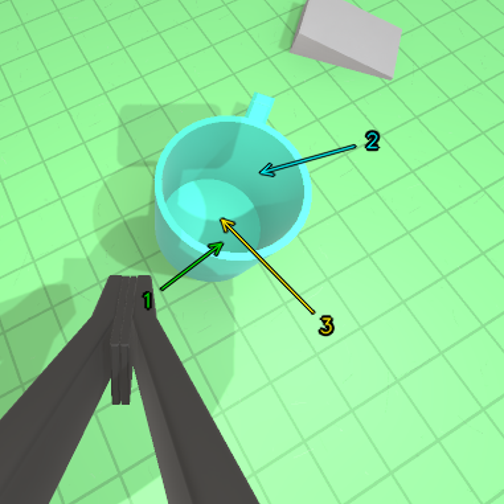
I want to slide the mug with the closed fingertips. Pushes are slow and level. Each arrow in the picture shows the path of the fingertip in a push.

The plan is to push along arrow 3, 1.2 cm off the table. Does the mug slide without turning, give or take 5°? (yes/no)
yes
